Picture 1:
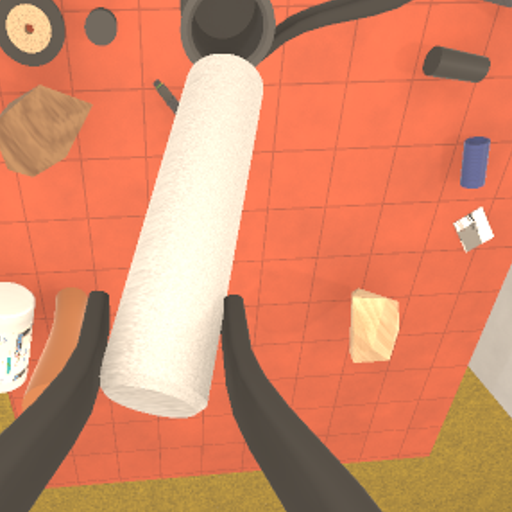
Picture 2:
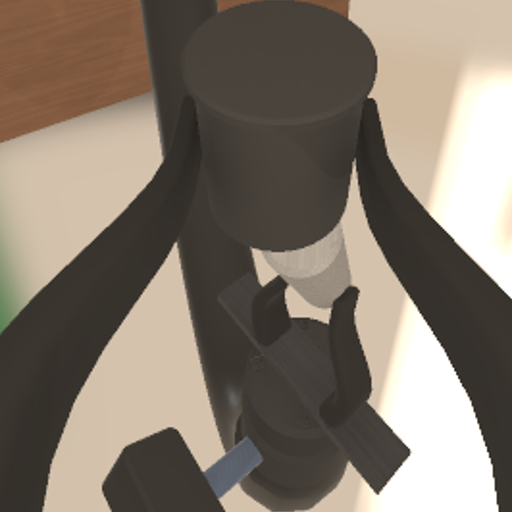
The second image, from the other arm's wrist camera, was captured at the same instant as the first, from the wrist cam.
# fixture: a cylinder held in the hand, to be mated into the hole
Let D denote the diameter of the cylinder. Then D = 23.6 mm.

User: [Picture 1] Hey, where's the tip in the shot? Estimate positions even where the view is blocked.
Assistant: (225, 84)

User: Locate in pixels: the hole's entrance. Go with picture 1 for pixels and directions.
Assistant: (227, 30)

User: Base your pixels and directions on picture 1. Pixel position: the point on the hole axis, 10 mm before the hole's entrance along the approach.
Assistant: (228, 38)

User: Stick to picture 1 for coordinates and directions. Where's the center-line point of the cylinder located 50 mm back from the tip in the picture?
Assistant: (194, 213)

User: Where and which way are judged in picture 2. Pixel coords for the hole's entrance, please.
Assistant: (278, 189)

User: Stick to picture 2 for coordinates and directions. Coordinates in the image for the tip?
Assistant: (298, 231)

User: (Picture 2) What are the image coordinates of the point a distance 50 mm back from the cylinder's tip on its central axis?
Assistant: (314, 261)

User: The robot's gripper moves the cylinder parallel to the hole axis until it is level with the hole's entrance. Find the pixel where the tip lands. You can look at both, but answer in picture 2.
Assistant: (302, 168)

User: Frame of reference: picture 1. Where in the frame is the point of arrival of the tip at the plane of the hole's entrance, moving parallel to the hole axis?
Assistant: (222, 56)

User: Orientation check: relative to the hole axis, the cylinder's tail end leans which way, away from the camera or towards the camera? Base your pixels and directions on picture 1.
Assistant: away

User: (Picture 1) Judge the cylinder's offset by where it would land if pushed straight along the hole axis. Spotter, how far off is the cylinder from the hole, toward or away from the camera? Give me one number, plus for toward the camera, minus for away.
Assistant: -8 mm

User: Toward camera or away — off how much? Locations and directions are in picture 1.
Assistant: 8 mm away from the camera.
